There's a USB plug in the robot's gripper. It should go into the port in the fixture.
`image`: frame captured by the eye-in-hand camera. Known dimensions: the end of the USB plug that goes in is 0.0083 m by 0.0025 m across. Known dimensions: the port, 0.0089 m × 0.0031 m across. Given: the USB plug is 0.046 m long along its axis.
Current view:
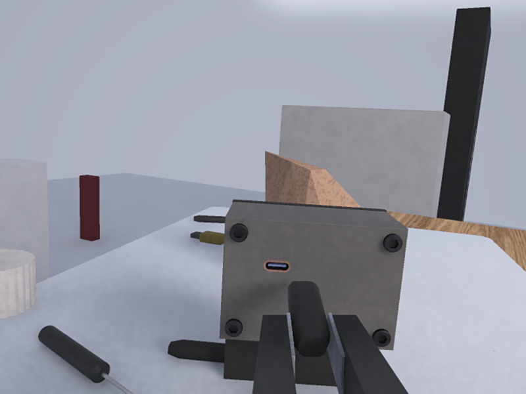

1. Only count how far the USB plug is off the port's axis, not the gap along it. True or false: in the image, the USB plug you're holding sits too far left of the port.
False
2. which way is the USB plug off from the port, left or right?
right
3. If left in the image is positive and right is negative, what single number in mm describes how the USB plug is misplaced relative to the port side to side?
-8.3 mm
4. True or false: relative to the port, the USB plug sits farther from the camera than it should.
True
